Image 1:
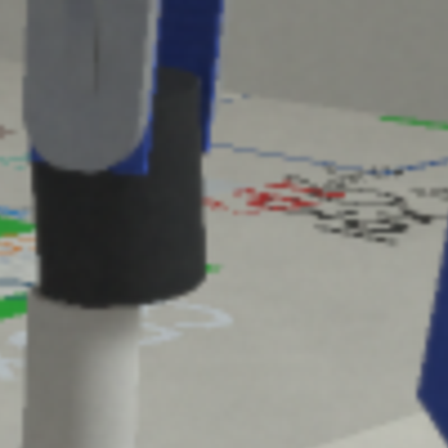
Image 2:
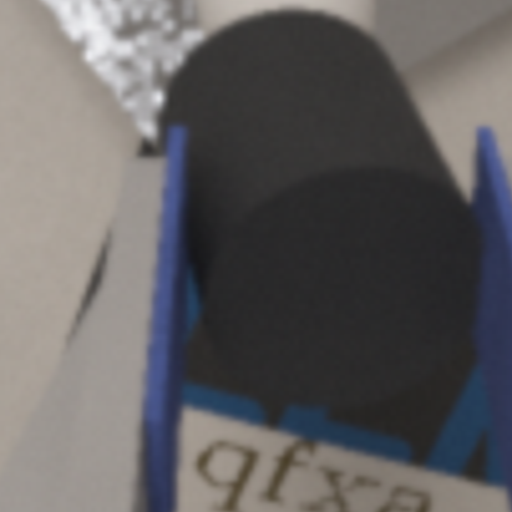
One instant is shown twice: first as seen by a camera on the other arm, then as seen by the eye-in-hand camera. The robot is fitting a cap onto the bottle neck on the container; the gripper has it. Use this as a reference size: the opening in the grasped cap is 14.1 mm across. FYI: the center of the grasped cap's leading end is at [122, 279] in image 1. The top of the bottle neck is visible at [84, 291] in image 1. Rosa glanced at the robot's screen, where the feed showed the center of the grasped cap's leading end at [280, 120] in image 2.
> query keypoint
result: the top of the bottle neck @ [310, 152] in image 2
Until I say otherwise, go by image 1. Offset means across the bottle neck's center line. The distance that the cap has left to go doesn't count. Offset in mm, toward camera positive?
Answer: -1.0 mm
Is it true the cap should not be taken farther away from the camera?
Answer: Yes
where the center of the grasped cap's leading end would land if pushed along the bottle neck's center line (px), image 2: [279, 111]
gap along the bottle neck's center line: 1.4 mm
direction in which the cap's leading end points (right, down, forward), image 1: [0.12, 0.95, 0.29]
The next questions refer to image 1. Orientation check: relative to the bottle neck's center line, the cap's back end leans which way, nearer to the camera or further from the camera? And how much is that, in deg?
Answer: nearer, 6 degrees
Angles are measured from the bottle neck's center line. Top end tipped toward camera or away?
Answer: toward
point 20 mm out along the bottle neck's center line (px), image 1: [92, 114]
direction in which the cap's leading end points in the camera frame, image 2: [-0.17, -0.50, 0.85]
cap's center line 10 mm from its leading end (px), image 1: [117, 193]
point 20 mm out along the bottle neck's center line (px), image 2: [334, 294]
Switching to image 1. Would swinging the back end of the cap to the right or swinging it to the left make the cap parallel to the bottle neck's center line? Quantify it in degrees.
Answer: right, 6 degrees
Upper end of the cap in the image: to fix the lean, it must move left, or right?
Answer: right
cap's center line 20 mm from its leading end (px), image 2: [341, 273]
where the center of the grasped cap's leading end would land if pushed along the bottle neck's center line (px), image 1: [121, 291]
